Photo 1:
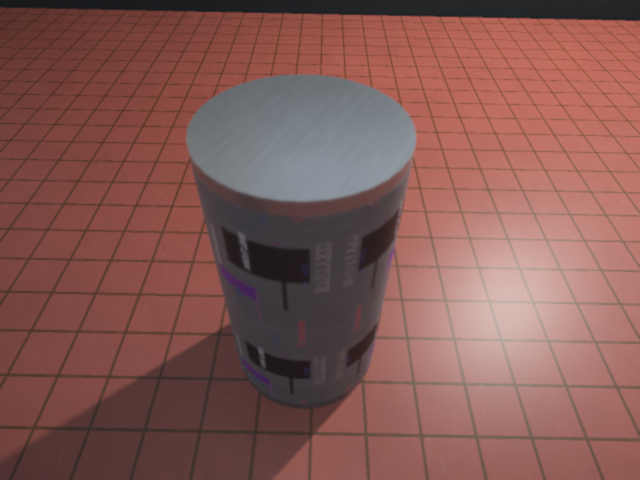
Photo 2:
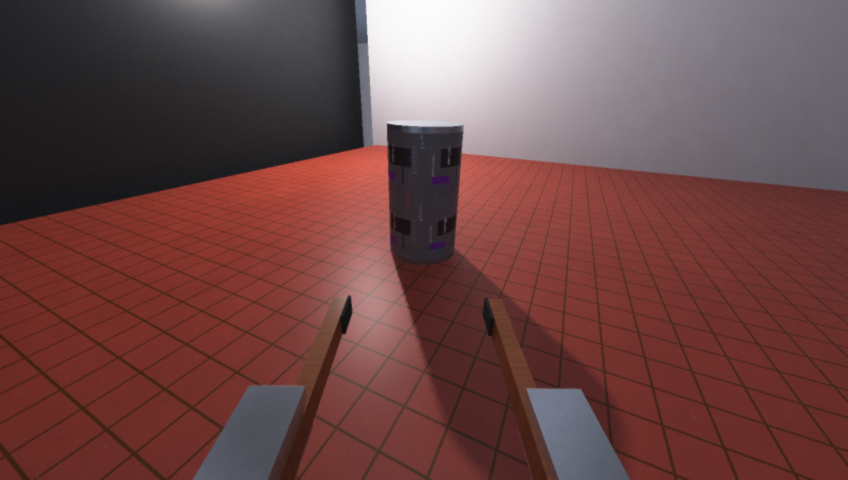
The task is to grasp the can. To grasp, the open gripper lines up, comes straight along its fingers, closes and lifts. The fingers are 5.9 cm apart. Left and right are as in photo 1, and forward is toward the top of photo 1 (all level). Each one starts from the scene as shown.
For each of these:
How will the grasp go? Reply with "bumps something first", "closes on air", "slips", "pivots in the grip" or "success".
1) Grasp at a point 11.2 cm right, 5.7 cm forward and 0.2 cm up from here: closes on air
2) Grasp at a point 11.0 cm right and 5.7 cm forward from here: closes on air
